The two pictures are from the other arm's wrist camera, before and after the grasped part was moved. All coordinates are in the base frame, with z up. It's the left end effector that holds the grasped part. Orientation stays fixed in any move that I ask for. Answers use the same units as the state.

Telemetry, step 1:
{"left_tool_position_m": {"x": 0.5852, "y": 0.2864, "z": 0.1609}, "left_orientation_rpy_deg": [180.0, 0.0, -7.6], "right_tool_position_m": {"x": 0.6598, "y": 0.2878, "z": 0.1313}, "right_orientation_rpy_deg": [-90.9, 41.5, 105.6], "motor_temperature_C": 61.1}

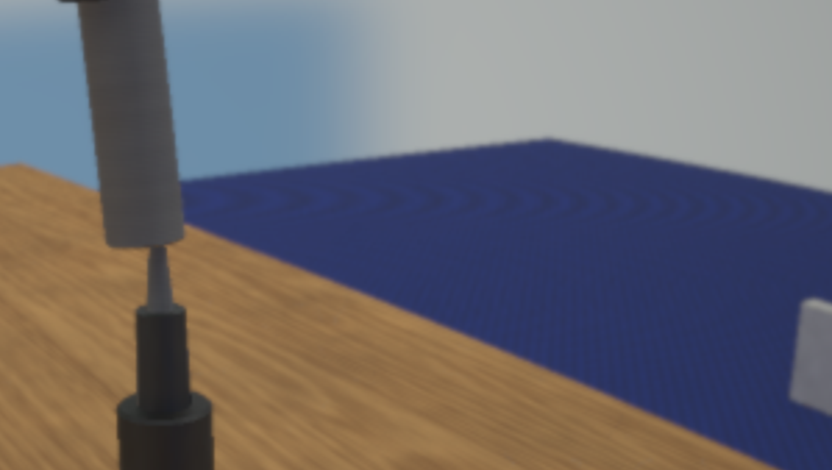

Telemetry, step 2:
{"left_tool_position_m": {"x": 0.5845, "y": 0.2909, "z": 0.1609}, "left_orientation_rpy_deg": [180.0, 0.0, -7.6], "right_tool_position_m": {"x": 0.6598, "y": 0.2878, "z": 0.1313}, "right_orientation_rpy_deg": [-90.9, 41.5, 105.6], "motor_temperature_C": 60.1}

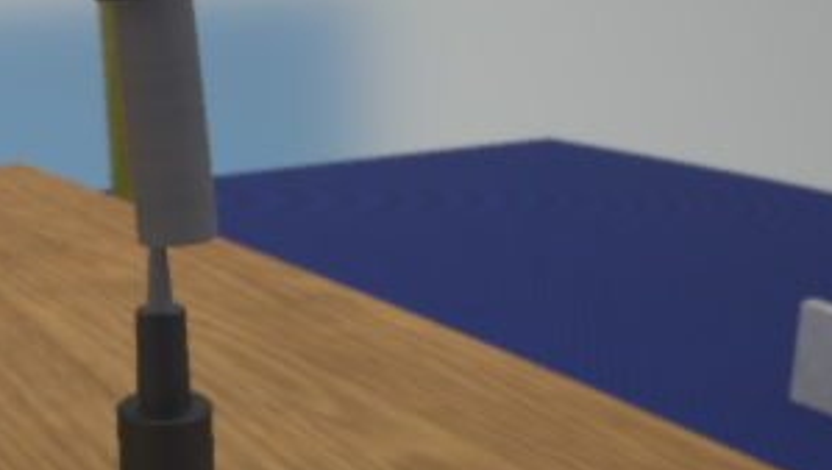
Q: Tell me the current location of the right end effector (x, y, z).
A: {"x": 0.6598, "y": 0.2878, "z": 0.1313}
